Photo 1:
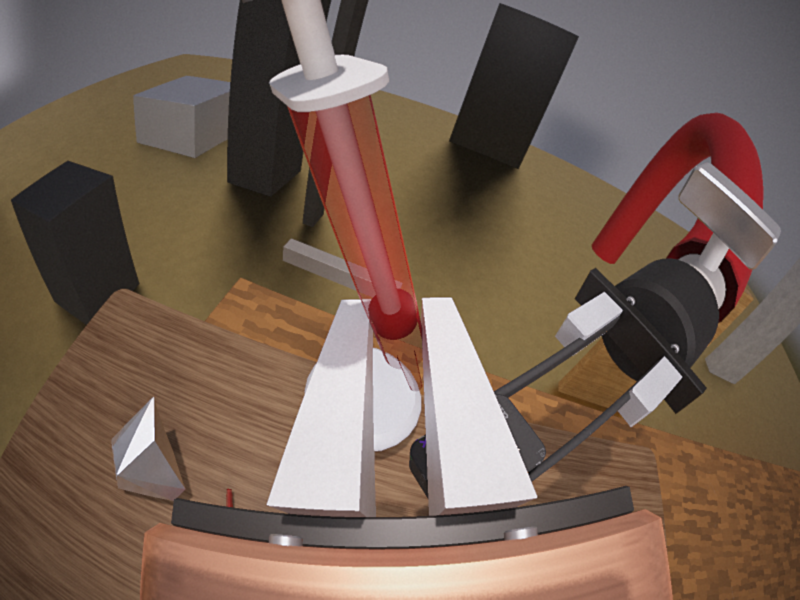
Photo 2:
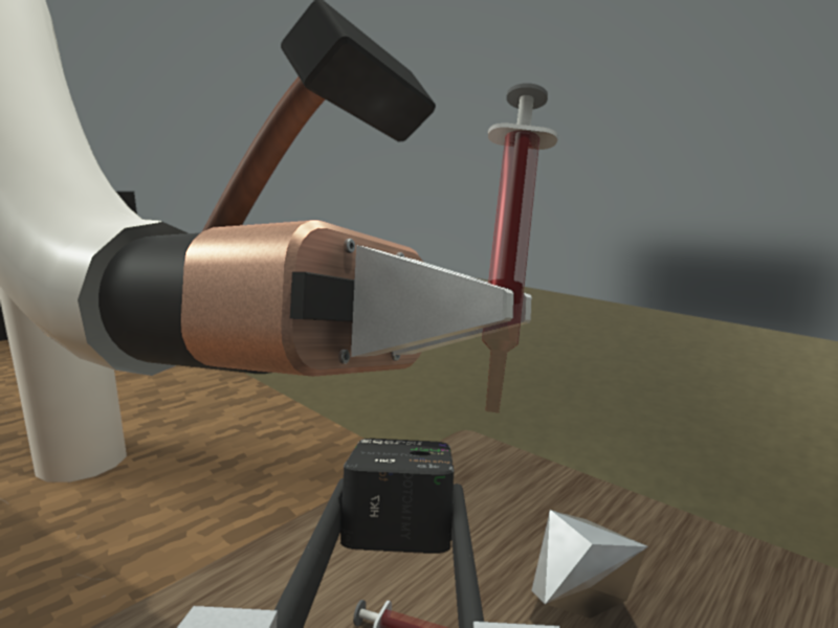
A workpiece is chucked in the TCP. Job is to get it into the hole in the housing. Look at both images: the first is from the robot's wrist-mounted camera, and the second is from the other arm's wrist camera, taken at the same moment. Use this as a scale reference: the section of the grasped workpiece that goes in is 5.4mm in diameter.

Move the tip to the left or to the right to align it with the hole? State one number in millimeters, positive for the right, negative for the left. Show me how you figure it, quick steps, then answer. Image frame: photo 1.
Tip at (415, 385), hole at (470, 439)
Gap along the axis ≈ 12.2 mm
Pushed straight in, it lands at (414, 400)
Its miss has a component of 64.0 px to the left
Scale that way ≈ 2.9 px/mm
Offset = 64.0 / 2.9 = 22.1 mm
So: 22.1
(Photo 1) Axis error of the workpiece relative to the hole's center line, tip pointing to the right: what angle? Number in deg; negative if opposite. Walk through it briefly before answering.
Tip at (415, 385)
50 mm back along its center line: (384, 284)
If it were straight, that would be at (422, 283)
The difference has a component of 36.5 px to the left
At about 4.64 px/mm, that's 36.5 / 4.64 = 7.9 mm
Its rear end leans asin(7.9 / 50) = 9° that way, so its tip points to the right
So: 9
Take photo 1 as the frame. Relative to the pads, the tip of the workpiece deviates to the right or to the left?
Right
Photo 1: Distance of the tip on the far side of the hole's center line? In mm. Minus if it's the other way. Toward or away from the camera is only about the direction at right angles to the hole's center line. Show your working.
Photo 1: tip at (415, 385), hole at (470, 439)
Photo 2: tip at (492, 412), hole at (420, 453)
Let g be the gap along the axis, d the offset away from photo 1's camera, and s the offset to the right in photo 1
s ≈ -22.0 mm
In photo 1 it looks 6.9 mm out along the axis: 0.33 g + 0.91 d + 0.24 s = 6.9
In photo 2 it looks 13.8 mm out along the axis: 0.98 g - 0.16 d - 0.15 s = 13.8
Solving: g = 12.2 mm, d = 9.0 mm
So: 9.0
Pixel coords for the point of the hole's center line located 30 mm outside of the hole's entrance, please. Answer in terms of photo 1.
(487, 406)
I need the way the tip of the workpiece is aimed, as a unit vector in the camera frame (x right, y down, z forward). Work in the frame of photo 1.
[0.15, 0.61, 0.78]
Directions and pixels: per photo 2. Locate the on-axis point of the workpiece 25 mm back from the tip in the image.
(500, 334)
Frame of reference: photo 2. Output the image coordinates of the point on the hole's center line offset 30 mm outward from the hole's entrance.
(424, 354)
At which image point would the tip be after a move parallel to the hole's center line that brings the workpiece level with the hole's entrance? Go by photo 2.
(490, 450)
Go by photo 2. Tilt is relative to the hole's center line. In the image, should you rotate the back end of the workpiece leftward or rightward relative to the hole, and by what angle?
Leftward, 5°
